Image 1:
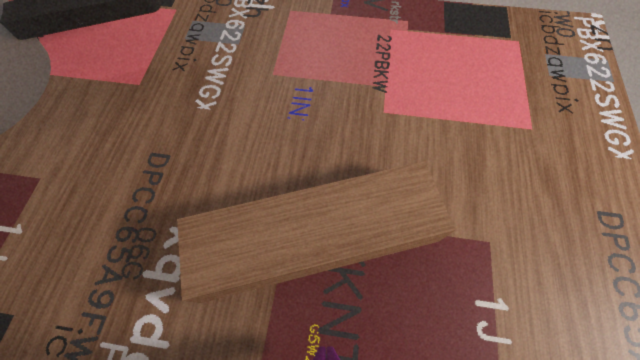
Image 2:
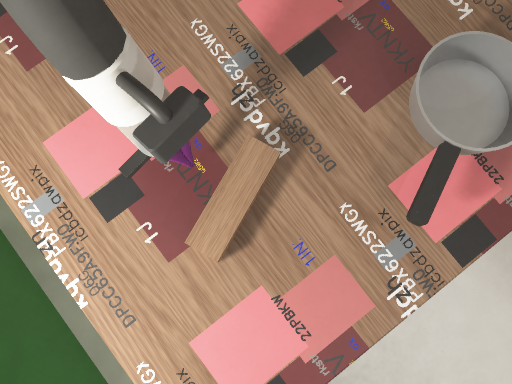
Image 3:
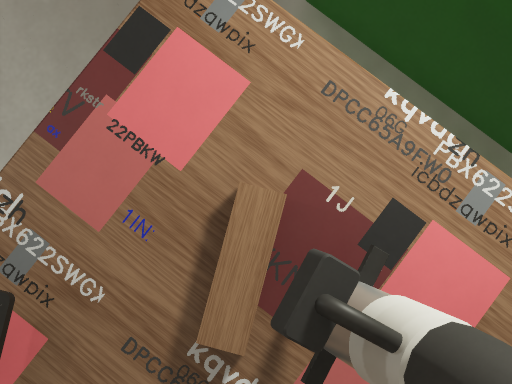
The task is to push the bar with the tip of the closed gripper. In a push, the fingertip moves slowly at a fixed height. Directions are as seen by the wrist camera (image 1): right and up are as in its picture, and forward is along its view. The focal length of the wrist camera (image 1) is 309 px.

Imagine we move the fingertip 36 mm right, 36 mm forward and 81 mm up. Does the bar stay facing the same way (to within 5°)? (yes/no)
no

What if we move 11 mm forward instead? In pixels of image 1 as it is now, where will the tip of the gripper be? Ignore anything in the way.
(325, 342)

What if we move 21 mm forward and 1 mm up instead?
(324, 330)
